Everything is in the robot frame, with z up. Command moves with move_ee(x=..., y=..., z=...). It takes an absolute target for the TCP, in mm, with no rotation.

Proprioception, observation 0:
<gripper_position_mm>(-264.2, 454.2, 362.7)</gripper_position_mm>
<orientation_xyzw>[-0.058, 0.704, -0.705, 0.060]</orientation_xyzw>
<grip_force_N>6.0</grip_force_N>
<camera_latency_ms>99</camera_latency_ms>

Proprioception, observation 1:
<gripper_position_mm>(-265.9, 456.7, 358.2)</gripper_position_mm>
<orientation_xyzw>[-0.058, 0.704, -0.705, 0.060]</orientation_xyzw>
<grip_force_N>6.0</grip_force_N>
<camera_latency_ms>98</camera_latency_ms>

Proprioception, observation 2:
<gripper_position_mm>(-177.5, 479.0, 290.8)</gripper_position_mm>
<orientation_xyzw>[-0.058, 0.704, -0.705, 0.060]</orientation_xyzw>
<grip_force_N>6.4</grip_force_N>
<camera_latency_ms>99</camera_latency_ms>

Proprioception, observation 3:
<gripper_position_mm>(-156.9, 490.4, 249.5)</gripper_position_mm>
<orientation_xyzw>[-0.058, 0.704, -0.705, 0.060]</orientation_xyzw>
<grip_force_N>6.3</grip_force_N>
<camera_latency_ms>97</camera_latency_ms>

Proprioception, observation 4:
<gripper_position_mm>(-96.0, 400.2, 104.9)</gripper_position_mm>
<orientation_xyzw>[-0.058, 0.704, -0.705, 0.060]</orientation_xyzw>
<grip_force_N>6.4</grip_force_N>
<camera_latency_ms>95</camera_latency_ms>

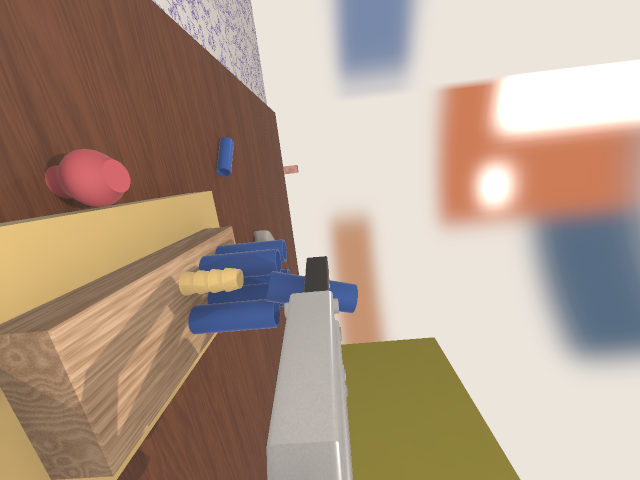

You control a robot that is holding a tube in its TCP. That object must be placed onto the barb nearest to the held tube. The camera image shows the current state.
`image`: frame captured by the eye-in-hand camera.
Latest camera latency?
95 ms

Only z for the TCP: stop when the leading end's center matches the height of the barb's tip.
move_ee(x=-96.0, y=400.2, z=90.9)

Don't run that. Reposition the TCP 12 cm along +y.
move_ee(x=-96.0, y=520.2, z=104.9)

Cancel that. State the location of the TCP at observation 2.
(-177.5, 479.0, 290.8)
